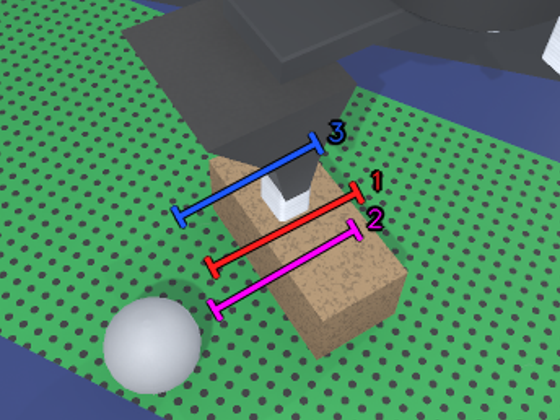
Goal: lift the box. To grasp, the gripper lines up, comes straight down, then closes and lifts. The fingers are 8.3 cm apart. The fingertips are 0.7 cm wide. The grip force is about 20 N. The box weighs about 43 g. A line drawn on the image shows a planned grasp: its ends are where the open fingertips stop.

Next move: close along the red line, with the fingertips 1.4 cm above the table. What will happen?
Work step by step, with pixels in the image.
Open fingertips: (211, 267) and (357, 192)
Way in: clear.
The fingers overlap it by 2.6 cm from their tips.
Width at the pads: 4.3 cm
Once gripped, the pads press on it head-on.
Weight: about 43 g
Center of mass: (302, 237), 1.1 cm horizontally from the middle of where it's gripped
The pads can hold that.
Answer: It's held firmly, and lifts cleanly.
